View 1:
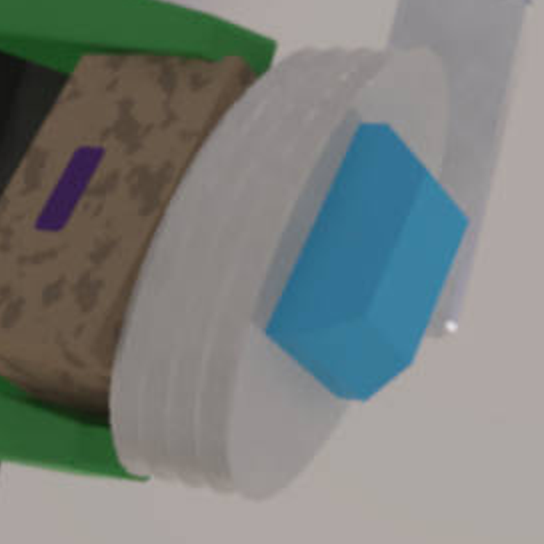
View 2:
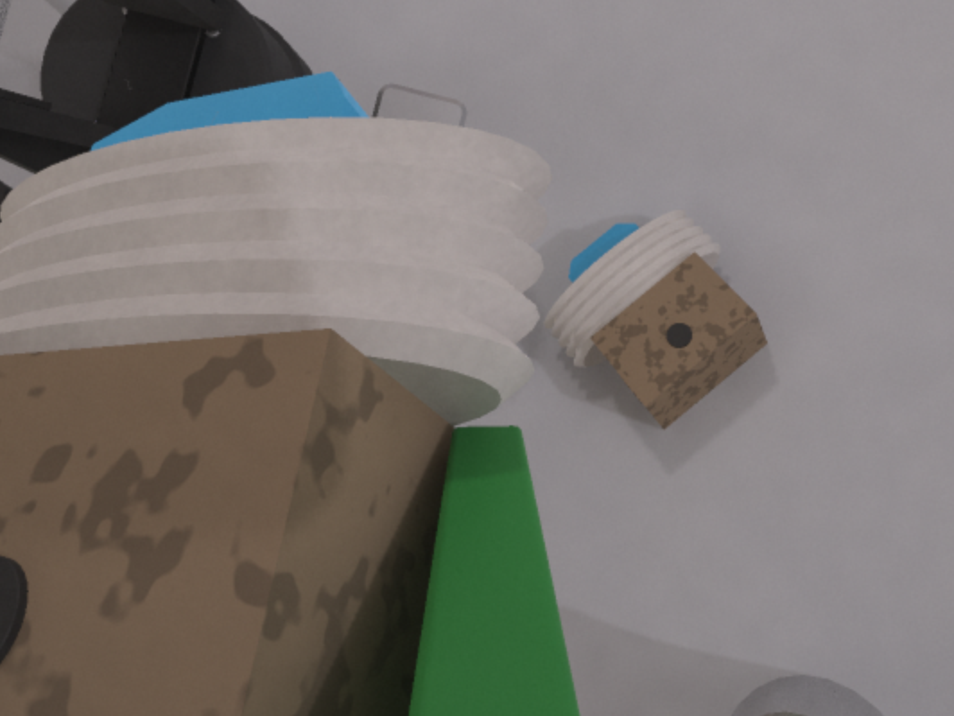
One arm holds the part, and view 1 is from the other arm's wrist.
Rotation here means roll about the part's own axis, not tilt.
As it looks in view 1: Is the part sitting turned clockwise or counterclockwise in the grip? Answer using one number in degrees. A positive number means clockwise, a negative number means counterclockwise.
18.7

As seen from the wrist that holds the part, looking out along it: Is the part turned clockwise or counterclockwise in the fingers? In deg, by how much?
18.7° counterclockwise
